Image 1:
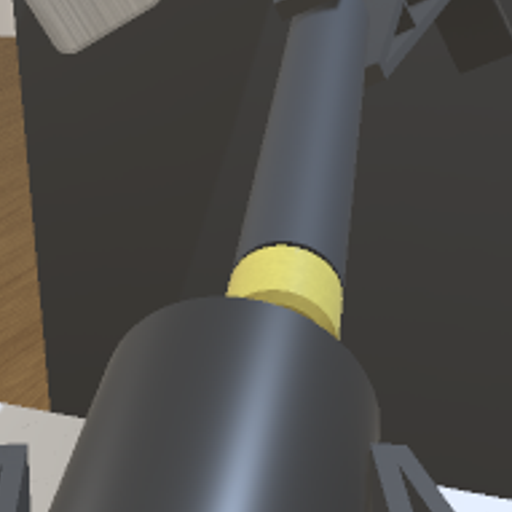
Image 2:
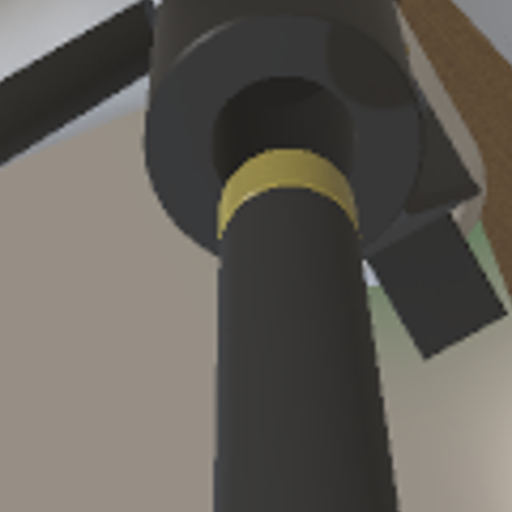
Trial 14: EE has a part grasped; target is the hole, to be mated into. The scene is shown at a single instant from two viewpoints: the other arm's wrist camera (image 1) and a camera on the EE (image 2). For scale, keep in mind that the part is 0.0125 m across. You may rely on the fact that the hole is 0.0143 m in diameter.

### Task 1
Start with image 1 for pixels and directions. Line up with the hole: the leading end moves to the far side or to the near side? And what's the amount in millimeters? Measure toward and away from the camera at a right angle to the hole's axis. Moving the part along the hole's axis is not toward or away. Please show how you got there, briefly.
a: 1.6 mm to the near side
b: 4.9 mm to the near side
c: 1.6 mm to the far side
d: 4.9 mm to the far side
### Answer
Image 1: leading end at x=276, y=346, hole at x=239, y=409
Image 2: leading end at x=287, y=208, hole at x=284, y=145
Let g be the gap along the axis, d the offset away from image 1's camera, and s the offset to the right in image 1
s ≈ 2.0 mm
In image 1 it looks 7.2 mm out along the axis: 0.65 g - 0.76 d + 0.01 s = 7.2
In image 2 it looks -0.1 mm across the axis (right is positive): 0.81 d + 0.58 s = -0.1
Solving: g = 9.2 mm, d = -1.6 mm
Answer: c
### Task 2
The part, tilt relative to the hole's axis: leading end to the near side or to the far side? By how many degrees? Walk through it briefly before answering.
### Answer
Leading end at x=276, y=346
50 mm back along its center line: x=312, y=131
If it were straight, that would be at x=327, y=126
The difference has a component of 7.7 px to the far side
At about 6.52 px/mm, that's 7.7 / 6.52 = 1.2 mm
Its rear end leans asin(1.2 / 50) = 1° that way, so its leading end points to the near side
Answer: near side, 1 degree
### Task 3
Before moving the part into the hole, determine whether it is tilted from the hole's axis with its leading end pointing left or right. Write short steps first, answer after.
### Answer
Leading end at x=276, y=346
50 mm back along its center line: x=312, y=131
If it were straight, that would be at x=327, y=126
The difference has a component of 13.6 px left
At about 7.42 px/mm, that's 13.6 / 7.42 = 1.8 mm
Its rear end leans asin(1.8 / 50) = 2° that way, so its leading end points right
Answer: right
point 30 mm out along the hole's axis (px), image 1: x=281, y=247
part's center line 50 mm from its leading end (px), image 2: x=302, y=462
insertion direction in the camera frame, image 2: [0.01, -0.36, 0.93]
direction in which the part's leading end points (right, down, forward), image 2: [0.01, -0.32, 0.95]
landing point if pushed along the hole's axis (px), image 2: x=284, y=170
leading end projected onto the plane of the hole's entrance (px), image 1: x=263, y=402
